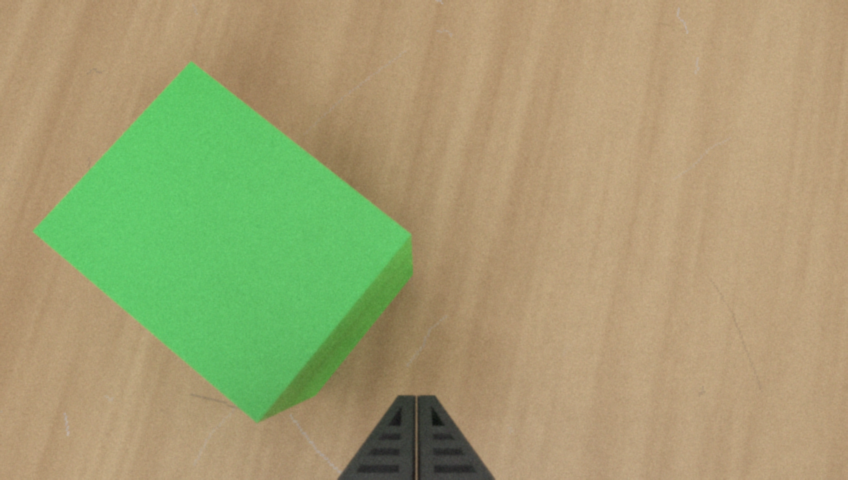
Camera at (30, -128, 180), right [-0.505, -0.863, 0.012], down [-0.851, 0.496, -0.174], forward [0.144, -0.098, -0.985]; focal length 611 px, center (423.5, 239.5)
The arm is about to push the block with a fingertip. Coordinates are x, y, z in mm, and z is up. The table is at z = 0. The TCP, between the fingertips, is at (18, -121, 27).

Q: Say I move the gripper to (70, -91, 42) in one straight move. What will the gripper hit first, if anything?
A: The block

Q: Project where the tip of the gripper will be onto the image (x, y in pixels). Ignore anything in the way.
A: (183, 281)
